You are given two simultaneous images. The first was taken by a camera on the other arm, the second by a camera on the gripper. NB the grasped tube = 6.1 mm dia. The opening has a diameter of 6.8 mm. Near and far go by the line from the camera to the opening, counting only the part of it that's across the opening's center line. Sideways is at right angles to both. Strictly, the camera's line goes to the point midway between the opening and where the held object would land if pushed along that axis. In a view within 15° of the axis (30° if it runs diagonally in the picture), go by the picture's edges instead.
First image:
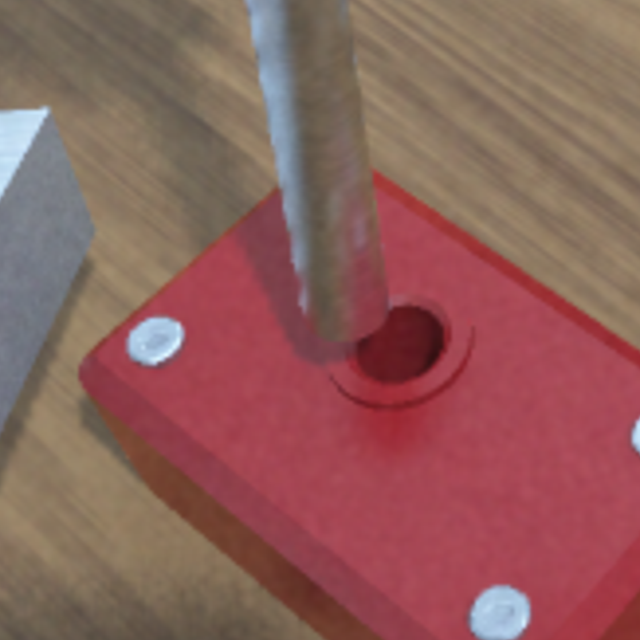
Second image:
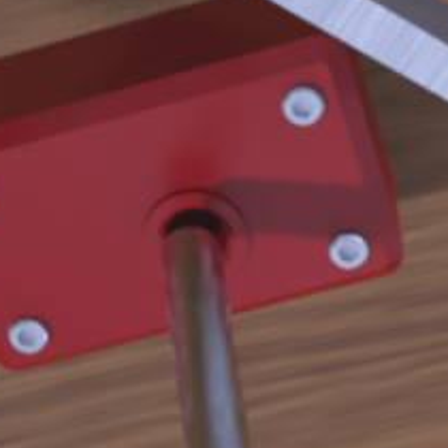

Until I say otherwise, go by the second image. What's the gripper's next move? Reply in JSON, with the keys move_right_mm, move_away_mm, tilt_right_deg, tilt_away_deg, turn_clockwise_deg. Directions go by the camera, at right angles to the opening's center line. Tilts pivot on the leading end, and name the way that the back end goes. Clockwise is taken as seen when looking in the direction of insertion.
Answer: {"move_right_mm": 0.5, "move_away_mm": 2.7, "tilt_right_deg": -6, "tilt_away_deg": -9, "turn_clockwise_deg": 0}
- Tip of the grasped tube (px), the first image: (347, 309)
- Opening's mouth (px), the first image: (397, 338)
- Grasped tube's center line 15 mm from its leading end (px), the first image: (322, 157)
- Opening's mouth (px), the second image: (196, 240)
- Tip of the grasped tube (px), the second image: (190, 251)
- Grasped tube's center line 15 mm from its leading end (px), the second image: (204, 350)
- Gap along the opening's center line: 7.2 mm
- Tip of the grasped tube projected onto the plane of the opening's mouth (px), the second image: (191, 217)
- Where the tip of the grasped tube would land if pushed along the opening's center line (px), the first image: (368, 361)

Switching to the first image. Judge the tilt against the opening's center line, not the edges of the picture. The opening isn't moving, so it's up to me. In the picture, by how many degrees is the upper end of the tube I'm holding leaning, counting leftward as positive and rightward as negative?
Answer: -9°

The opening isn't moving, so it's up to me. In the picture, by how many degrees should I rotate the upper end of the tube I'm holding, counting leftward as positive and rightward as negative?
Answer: 9°
